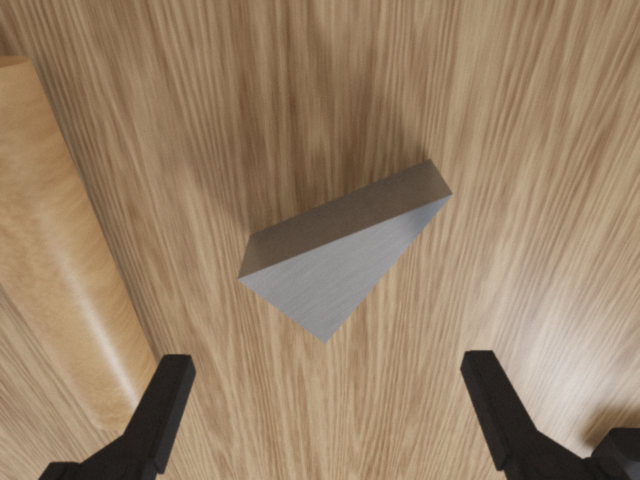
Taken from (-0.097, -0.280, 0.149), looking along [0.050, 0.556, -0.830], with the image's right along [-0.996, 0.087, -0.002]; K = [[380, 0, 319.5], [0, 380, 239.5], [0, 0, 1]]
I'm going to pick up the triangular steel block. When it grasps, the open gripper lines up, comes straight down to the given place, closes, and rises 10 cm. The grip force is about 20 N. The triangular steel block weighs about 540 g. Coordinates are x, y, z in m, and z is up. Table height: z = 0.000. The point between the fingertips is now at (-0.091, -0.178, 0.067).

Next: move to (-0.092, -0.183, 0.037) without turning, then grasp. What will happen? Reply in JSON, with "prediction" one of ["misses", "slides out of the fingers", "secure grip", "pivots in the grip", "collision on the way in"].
{"prediction": "misses"}
